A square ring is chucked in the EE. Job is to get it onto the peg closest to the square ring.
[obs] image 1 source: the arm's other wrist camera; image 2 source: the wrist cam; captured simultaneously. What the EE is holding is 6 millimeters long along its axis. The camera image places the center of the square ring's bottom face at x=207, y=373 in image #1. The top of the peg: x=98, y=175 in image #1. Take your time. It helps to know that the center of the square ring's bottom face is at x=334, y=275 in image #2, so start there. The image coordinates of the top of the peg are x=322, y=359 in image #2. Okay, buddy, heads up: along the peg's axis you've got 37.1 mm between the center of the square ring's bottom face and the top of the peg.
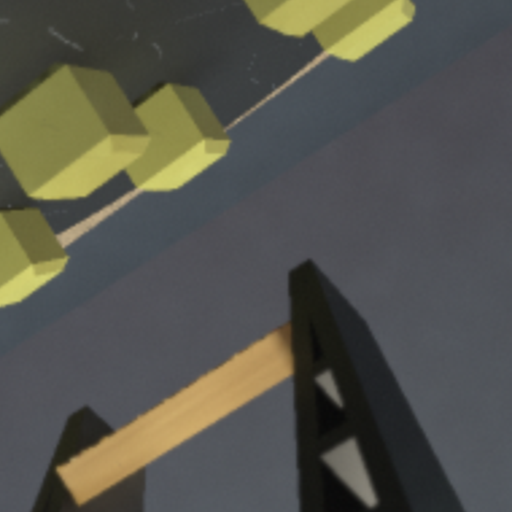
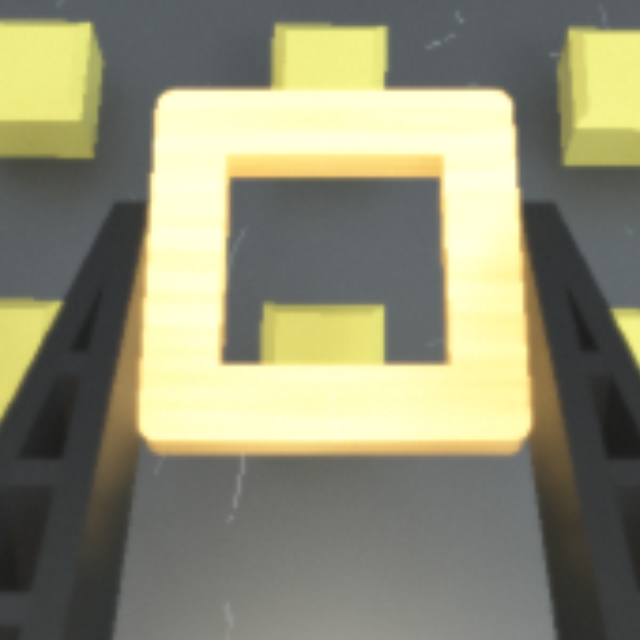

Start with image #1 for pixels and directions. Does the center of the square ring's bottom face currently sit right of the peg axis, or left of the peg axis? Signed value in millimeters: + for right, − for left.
-2

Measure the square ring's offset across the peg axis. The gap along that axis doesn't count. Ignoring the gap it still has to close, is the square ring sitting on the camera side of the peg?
Yes

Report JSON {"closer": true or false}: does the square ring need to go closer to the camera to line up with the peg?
{"closer": false}

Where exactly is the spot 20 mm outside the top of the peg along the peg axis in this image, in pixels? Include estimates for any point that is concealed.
x=162, y=277

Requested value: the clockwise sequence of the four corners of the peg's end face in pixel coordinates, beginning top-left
x=49, y=199, x=112, y=152, x=144, y=153, x=84, y=196

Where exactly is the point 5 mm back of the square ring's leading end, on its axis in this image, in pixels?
x=223, y=400

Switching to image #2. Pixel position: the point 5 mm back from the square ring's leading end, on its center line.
x=334, y=260

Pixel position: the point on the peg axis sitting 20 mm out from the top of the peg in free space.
x=321, y=311

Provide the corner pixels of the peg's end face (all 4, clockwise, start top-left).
x=276, y=312, x=370, y=314, x=370, y=406, x=273, y=405

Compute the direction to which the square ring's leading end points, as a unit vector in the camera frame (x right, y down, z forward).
[0.00, 0.45, 0.89]

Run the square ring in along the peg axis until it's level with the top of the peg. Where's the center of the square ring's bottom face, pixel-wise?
x=334, y=370

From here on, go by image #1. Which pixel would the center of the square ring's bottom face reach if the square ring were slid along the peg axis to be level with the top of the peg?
x=86, y=181
